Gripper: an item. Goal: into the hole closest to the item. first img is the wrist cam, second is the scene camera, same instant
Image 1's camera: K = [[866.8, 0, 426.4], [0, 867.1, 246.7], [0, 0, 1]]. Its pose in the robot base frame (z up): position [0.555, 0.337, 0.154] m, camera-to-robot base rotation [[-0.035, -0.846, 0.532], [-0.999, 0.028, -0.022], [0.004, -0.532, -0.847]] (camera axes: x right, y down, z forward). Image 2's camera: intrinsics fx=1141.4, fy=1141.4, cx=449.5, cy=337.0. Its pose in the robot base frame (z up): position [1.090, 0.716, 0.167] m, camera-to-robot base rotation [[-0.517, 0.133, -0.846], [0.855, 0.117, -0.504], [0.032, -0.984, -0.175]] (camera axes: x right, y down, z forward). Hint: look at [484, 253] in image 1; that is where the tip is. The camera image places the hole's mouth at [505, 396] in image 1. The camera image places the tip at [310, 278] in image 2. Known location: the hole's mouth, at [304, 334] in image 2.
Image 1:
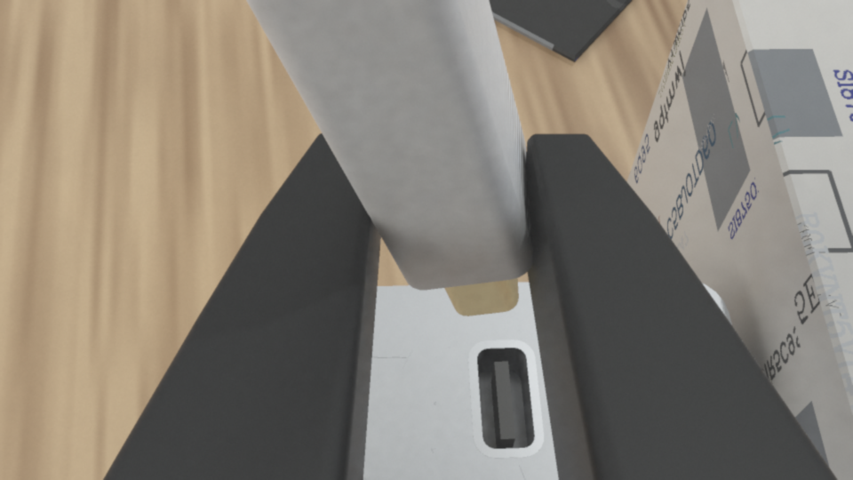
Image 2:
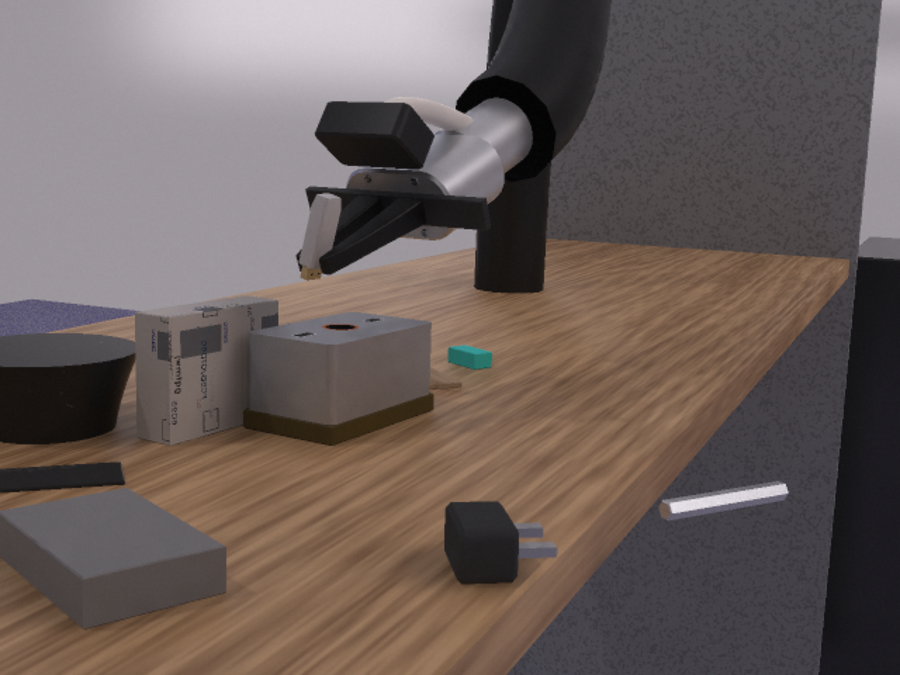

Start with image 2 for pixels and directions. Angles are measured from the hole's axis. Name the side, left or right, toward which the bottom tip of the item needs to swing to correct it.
right

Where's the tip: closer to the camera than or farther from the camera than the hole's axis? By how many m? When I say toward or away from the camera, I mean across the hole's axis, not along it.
closer, 0.003 m

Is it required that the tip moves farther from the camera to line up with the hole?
yes

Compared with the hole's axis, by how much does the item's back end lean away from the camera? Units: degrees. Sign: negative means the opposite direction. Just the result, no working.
-9

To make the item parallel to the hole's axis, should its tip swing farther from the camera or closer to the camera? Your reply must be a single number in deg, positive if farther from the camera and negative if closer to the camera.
-9

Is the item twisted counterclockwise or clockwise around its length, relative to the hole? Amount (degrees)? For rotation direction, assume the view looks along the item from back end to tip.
clockwise, 2°
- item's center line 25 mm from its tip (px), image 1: [410, 62]
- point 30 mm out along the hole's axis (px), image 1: [531, 269]
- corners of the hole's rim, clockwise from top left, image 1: [476, 348], [525, 347], [536, 447], [483, 449]
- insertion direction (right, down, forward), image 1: [0.00, 0.53, 0.85]
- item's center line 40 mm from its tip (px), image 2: [326, 208]
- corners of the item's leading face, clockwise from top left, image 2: [299, 277], [313, 275], [321, 278], [306, 280]
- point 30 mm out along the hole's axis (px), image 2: [304, 281]
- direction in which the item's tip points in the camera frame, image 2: [-0.25, 0.92, 0.30]
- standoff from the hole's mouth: 0.032 m
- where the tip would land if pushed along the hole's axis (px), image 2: [309, 335]
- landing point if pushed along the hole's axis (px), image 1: [468, 393]

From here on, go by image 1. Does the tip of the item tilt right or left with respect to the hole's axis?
right

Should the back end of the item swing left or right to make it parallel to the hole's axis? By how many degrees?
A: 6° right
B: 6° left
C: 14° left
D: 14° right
D
